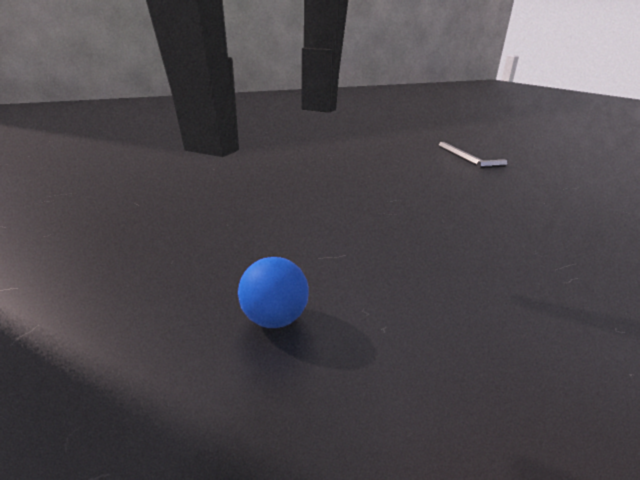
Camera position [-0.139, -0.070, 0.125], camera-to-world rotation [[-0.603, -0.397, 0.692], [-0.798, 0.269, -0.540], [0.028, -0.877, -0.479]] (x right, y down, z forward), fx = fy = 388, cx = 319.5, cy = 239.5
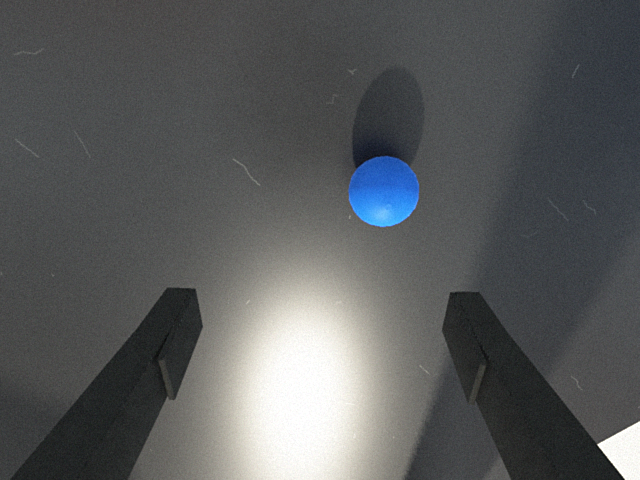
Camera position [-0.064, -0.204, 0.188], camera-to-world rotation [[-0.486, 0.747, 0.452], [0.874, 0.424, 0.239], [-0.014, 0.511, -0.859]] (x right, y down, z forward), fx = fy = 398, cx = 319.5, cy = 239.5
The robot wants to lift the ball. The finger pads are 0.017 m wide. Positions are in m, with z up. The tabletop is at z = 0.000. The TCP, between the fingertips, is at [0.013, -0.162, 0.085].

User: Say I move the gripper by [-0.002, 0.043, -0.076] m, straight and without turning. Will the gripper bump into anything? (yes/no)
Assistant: no
